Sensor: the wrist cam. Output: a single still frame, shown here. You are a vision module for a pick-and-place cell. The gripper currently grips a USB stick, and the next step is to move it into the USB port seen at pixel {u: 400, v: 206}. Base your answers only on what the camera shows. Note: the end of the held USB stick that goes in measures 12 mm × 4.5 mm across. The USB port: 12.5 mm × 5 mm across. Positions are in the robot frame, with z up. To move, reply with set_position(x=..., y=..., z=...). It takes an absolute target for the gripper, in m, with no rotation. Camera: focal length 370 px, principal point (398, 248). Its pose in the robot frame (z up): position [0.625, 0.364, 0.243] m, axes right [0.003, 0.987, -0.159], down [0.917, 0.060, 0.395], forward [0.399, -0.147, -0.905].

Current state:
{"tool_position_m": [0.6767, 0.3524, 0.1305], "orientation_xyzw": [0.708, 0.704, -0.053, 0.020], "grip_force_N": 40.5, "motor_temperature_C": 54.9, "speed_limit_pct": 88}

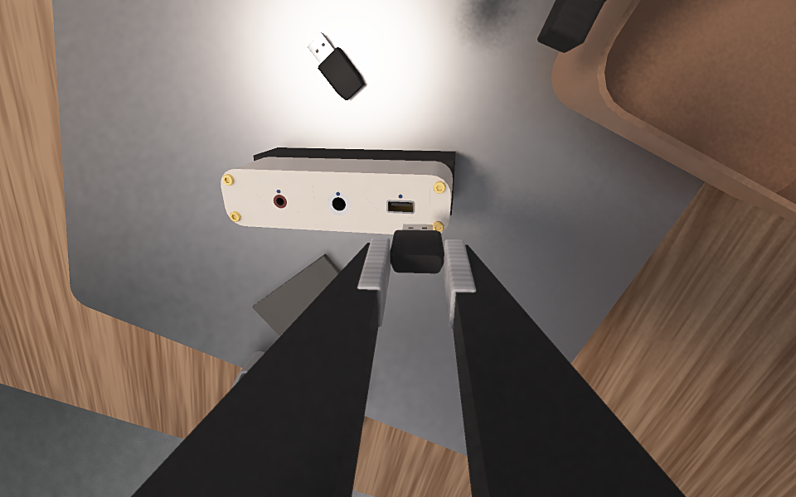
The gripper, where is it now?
[0.6767, 0.3524, 0.1305]
